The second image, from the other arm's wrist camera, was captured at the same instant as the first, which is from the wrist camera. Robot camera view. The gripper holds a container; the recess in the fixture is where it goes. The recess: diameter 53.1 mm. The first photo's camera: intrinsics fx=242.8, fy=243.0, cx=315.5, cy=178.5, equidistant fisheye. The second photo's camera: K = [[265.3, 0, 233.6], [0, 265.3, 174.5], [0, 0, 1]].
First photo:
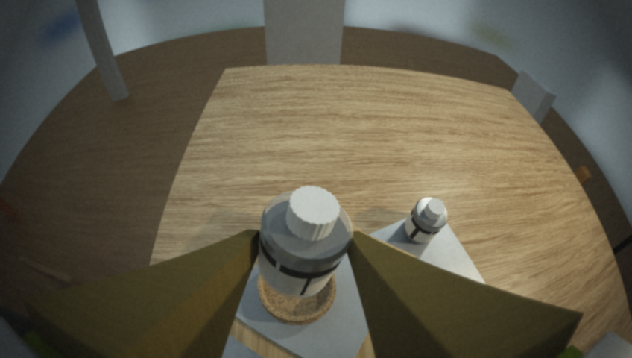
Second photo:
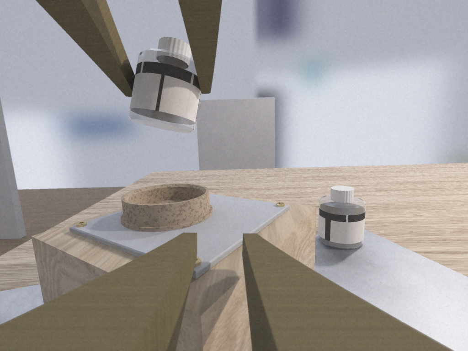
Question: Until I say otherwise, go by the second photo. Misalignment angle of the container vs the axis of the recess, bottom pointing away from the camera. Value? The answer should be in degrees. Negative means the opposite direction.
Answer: -6
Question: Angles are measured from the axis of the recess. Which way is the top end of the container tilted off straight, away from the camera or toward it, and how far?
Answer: Away from the camera, 6 degrees
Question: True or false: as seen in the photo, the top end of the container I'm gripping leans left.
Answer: False
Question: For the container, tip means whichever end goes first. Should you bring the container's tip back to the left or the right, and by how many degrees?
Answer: The right, 14°
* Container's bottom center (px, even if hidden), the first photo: [294, 265]
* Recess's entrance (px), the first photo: [296, 282]
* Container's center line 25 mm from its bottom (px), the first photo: [301, 243]
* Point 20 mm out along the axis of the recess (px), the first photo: [294, 275]
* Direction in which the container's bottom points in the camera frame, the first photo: [-0.23, 0.74, 0.64]
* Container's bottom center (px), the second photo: [161, 126]
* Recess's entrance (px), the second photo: [166, 192]
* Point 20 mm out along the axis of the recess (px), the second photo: [164, 165]
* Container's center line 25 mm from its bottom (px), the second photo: [168, 90]
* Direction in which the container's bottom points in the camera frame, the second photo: [-0.18, 0.98, 0.03]
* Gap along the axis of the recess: 0.0472 m
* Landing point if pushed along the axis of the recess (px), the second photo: [167, 193]
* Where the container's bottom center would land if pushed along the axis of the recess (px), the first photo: [297, 284]
